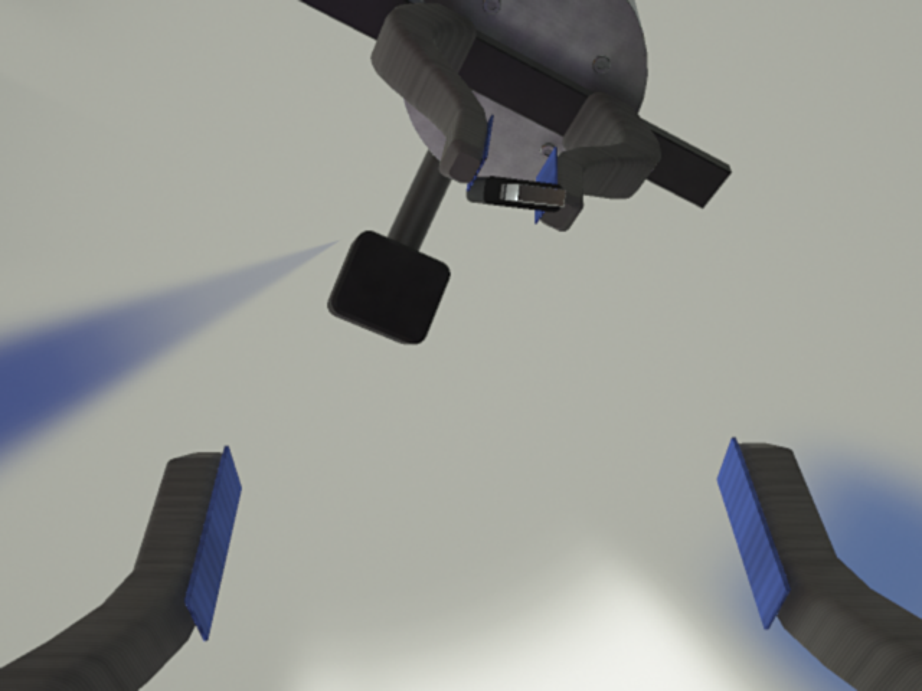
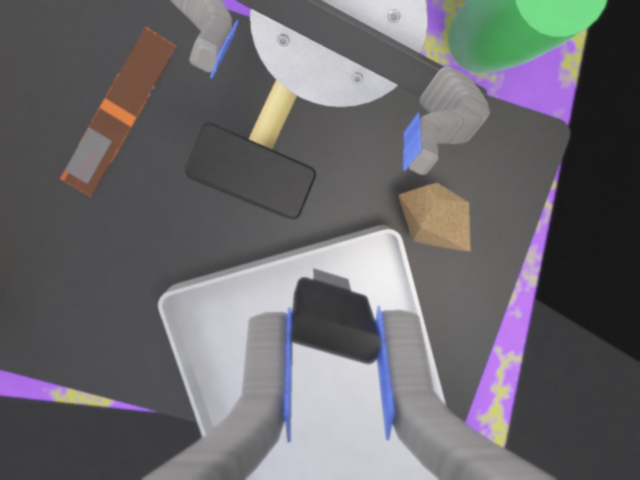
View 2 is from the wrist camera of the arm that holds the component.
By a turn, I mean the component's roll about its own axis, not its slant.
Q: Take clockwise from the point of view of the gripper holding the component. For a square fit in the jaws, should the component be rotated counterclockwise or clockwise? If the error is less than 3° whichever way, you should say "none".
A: Counterclockwise
